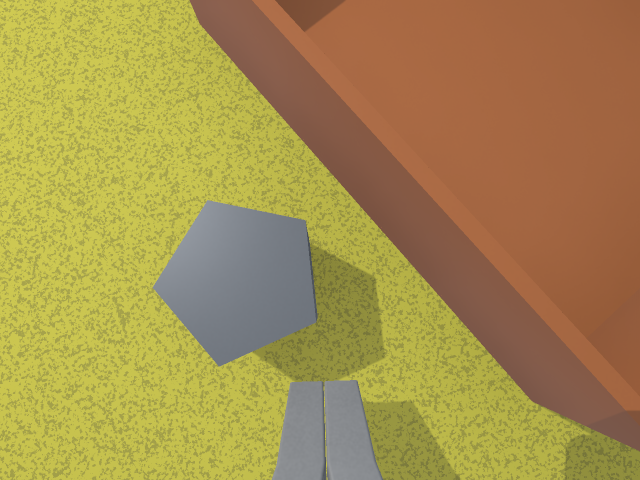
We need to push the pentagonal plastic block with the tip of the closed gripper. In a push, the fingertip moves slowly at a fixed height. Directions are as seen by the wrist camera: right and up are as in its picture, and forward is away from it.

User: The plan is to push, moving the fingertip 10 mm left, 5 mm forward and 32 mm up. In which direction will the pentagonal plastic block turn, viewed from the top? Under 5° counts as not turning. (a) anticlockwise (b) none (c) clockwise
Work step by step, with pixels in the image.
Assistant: The push goes from [324, 396] to [284, 268].
In the image, it goes mostly up.
The center of mass is at [253, 282]. Projected to the push's height, it's at [245, 279].
The push's line passes right of the center of mass.
Pushing up, right of the center of mass, turns it counterclockwise.
Answer: a
